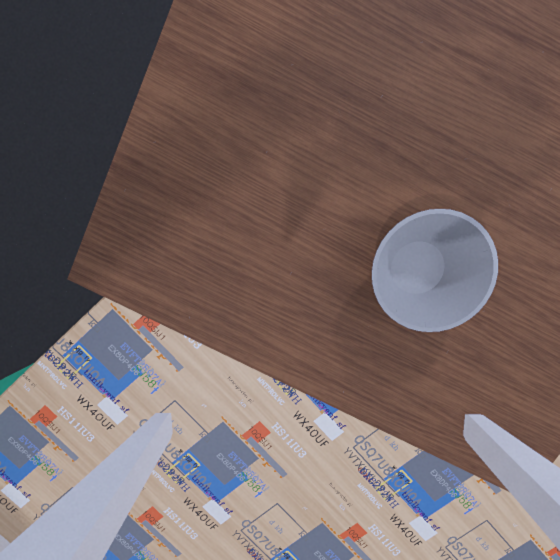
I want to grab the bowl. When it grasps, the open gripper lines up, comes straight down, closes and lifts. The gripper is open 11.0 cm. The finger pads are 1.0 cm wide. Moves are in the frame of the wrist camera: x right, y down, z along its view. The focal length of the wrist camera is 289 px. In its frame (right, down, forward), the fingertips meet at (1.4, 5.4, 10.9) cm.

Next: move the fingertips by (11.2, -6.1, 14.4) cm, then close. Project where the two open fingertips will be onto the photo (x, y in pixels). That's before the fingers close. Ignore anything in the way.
(359, 272) and (486, 271)

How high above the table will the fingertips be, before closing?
1.3 cm

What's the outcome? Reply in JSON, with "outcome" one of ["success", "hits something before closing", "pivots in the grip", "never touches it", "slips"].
{"outcome": "success"}

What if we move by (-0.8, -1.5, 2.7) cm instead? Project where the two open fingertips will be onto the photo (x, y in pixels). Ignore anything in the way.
(175, 363) and (409, 363)

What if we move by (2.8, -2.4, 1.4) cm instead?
(248, 350) and (508, 350)
